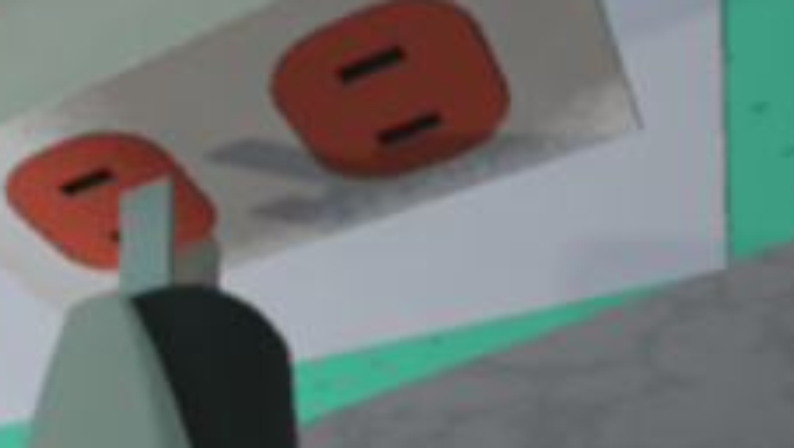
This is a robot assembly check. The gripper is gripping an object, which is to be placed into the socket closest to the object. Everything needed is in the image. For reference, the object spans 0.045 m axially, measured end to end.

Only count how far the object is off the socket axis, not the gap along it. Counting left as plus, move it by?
7.7 mm
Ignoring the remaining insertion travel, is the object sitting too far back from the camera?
No.
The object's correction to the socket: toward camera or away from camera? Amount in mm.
Away from camera, 9.2 mm.
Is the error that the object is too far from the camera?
No
